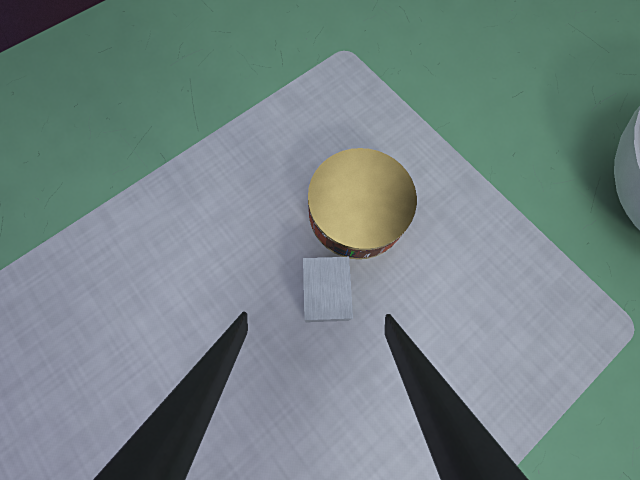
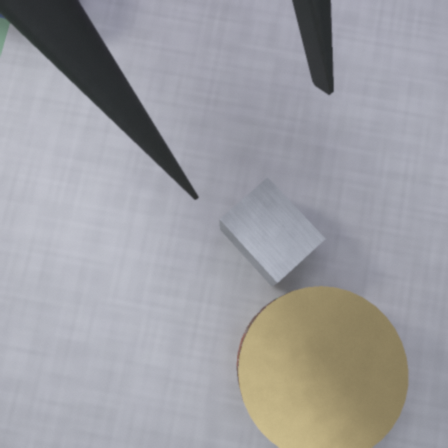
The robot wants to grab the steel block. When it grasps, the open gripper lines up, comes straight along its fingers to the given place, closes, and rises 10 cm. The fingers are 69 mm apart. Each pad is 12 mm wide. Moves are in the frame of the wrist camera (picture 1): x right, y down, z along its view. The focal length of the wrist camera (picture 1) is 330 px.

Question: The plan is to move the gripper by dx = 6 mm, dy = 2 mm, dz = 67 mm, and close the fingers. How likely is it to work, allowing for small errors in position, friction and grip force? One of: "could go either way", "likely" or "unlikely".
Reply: could go either way
